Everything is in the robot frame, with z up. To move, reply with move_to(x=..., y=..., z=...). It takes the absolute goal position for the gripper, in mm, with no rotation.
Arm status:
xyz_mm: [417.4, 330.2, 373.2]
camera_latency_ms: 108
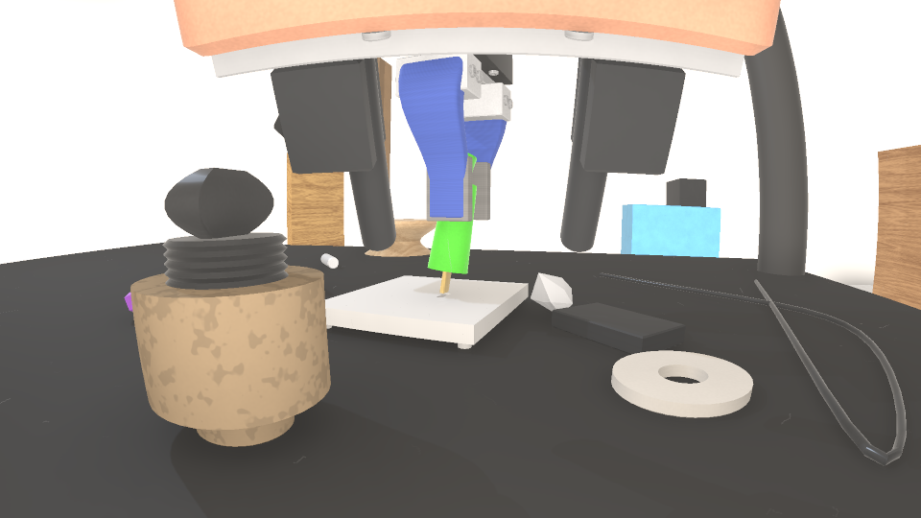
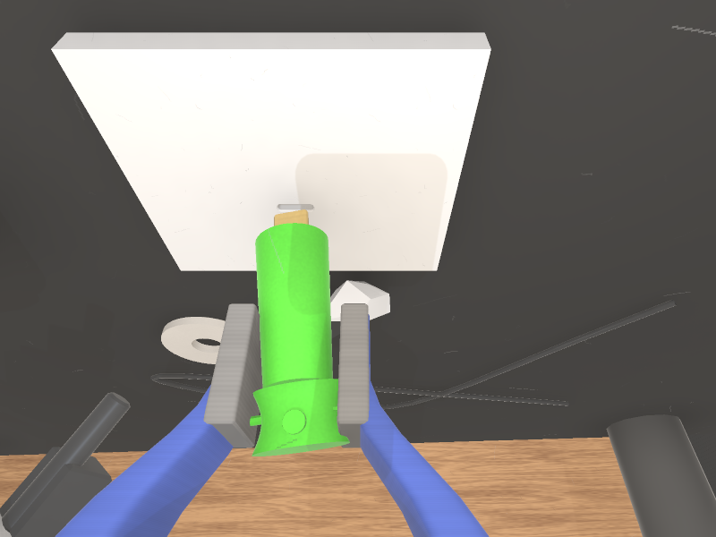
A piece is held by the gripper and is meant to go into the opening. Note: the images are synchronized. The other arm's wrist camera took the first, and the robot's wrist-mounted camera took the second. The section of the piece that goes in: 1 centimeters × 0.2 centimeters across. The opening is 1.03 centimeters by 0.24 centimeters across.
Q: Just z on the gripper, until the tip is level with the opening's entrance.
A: move_to(x=417.4, y=330.2, z=371.5)
